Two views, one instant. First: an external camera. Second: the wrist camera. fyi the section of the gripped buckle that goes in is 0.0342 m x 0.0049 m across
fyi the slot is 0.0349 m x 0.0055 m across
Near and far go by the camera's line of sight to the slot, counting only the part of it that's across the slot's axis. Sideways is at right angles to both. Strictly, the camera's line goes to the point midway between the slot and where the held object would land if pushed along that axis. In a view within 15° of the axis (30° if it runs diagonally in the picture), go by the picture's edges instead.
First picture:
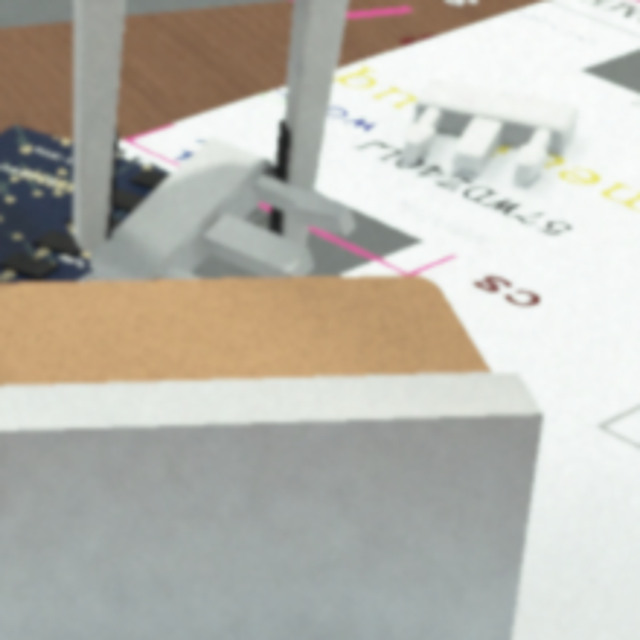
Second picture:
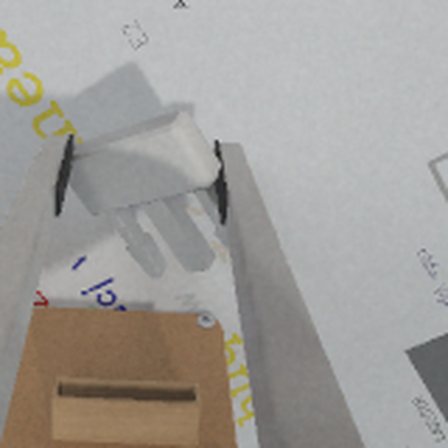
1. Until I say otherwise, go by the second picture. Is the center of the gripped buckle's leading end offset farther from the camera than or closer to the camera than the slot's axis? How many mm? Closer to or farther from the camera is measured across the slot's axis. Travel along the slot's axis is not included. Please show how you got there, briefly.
The second picture: leading end at [202, 265], slot at [126, 390]
The first picture: leading end at [302, 269], slot at [257, 325]
Let g be the gap along the axis, d the offset away from the second picture's camera, and s the offset to the right in the second picture
s ≈ 16.7 mm
In the second picture it looks 28.5 mm out along the axis: 0.69 g + 0.72 d - 0.05 s = 28.5
In the first picture it looks 5.9 mm out along the axis: 0.51 g - 0.78 d - 0.36 s = 5.9
Solving: g = 34.7 mm, d = 7.4 mm
So: farther, 7.4 mm

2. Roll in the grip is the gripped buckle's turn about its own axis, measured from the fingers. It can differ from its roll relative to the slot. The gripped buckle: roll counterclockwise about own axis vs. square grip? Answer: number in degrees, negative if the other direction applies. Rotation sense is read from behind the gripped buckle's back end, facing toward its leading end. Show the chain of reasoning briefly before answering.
Across its leading end, its midline runs from [154, 272] to [256, 258]
Square in the fingers, that would run from [148, 293] to [259, 237]
So it's rolled about 29° clockwise
So: -29

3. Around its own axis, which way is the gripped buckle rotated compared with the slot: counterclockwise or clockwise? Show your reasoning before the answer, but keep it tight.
Across its leading end, its midline runs from [154, 272] to [256, 258]
Matched to the slot, that would run from [148, 292] to [259, 238]
So it's rolled about 28° clockwise
So: clockwise

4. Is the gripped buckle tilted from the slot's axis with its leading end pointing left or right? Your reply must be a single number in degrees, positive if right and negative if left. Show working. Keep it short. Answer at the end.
Leading end at [202, 265]
30 mm back along its center line: [137, 169]
If it were straight, that would be at [212, 155]
The difference has a component of 74.1 px left
At about 4.43 px/mm, that's 74.1 / 4.43 = 16.7 mm
Its back end leans asin(16.7 / 30) = 34° that way, so its leading end points right
So: 34

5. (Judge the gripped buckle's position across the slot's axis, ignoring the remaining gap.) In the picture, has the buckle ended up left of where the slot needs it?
No

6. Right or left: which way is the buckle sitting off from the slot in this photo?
right

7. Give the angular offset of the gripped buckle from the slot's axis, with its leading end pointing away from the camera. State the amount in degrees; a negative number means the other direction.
-1

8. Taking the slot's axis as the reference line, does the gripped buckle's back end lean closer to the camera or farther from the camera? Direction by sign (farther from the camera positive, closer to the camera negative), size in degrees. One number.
1
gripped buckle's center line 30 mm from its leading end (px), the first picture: [188, 220]
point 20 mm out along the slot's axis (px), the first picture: [233, 274]
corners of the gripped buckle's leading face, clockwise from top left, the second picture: [158, 266], [259, 250], [253, 265], [150, 279]
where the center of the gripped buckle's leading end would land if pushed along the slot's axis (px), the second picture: [192, 374]
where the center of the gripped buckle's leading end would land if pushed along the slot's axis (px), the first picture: [347, 355]
